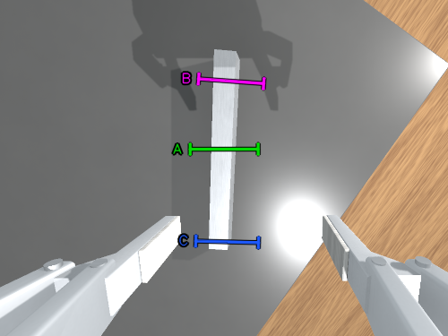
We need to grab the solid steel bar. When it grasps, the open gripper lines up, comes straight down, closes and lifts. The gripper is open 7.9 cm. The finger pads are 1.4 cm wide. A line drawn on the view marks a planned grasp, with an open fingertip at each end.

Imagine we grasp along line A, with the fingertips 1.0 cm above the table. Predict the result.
It's held firmly, and lifts cleanly.
